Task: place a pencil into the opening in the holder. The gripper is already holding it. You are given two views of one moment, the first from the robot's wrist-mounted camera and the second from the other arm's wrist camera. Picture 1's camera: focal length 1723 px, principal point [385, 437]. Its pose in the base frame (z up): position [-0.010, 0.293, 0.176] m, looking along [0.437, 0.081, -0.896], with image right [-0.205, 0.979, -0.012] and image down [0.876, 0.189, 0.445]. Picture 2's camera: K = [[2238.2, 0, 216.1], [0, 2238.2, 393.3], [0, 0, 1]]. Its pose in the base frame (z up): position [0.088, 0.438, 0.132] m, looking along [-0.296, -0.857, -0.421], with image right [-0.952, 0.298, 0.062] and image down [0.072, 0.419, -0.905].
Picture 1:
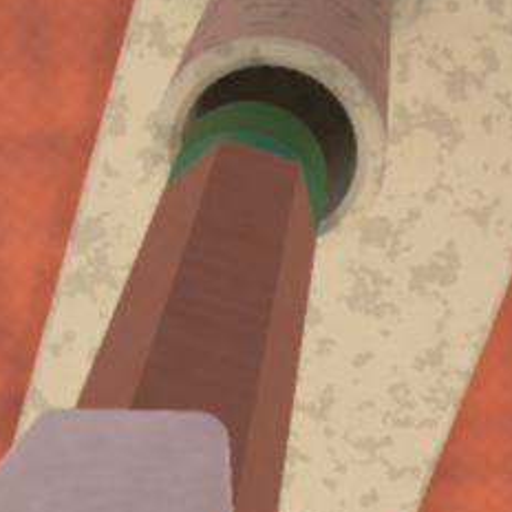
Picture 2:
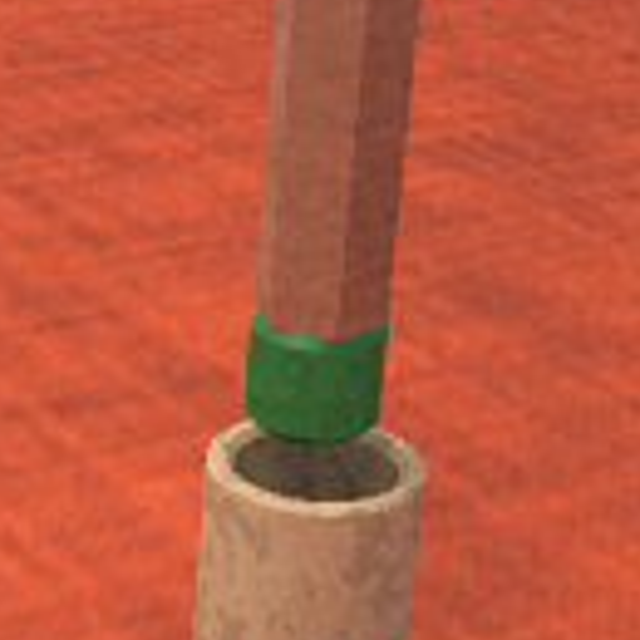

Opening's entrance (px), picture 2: [316, 459]
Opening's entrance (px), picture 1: [268, 155]
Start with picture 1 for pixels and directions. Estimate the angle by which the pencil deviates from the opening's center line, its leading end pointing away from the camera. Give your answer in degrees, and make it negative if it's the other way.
0
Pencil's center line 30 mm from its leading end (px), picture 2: [343, 51]
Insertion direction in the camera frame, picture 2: [-0.06, 0.91, 0.42]
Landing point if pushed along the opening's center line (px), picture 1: [255, 158]
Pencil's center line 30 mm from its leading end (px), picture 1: [208, 333]
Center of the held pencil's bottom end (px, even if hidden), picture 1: [252, 170]
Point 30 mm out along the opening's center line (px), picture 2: [349, 94]
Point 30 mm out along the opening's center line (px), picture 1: [230, 309]
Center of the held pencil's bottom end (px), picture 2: [310, 420]
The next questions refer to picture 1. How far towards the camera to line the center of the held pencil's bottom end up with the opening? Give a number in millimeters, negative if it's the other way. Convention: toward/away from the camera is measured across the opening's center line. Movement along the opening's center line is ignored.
+0.5
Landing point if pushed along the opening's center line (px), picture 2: [307, 454]
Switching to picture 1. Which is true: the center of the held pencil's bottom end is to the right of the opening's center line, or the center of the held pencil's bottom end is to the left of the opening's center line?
Left
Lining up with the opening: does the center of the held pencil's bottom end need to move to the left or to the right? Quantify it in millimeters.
Right, 0.9 mm
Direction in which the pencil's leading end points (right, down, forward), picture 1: [0.01, -0.44, 0.90]
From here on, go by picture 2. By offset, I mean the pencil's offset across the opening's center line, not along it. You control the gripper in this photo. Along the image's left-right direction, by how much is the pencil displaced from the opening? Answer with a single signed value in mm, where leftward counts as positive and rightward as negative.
+0.7 mm
